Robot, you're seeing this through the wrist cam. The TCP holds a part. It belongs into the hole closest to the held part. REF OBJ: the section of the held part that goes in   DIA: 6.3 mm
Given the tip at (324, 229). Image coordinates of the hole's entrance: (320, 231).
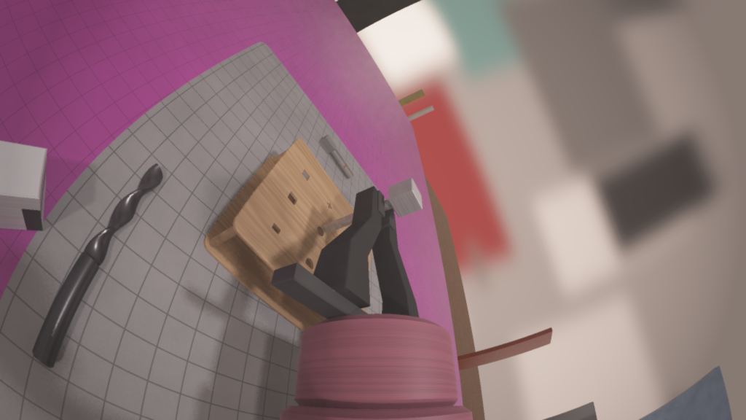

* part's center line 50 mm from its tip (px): (389, 203)
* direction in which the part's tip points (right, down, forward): [-0.87, 0.35, 0.34]
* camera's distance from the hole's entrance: 18.6 cm
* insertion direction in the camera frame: [-0.87, 0.36, 0.34]
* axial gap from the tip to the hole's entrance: 3.2 mm
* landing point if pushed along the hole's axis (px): (320, 231)
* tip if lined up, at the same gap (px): (324, 229)
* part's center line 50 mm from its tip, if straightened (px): (389, 202)
